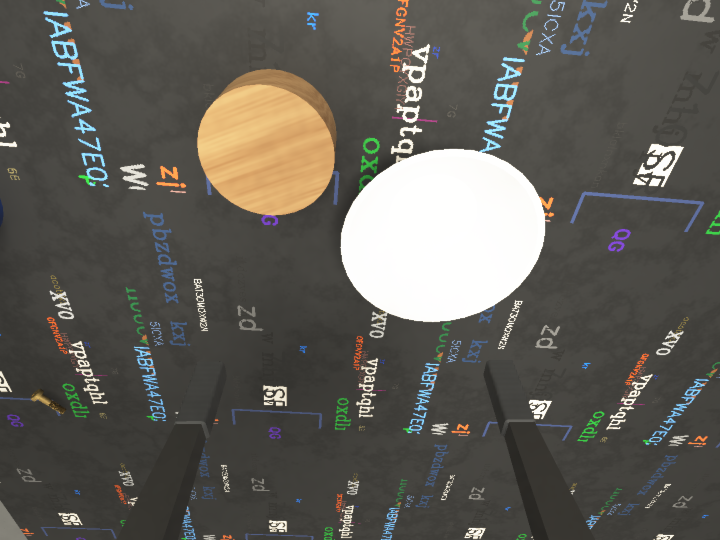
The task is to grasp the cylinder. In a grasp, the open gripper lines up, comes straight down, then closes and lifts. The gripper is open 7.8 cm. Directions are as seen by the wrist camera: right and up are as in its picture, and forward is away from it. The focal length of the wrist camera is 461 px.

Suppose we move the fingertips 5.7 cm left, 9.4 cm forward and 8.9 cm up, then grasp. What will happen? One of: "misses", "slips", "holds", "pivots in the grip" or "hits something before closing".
hits something before closing

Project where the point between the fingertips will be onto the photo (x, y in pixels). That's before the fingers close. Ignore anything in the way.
(243, 152)

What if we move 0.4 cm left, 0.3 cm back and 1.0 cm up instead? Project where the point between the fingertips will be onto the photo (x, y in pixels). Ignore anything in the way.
(342, 336)

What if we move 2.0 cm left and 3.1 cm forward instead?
(302, 350)

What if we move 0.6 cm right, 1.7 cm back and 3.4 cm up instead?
(378, 252)

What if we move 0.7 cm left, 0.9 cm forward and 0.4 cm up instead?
(334, 348)

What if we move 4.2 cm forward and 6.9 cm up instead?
(356, 170)

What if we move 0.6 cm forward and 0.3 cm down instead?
(355, 374)
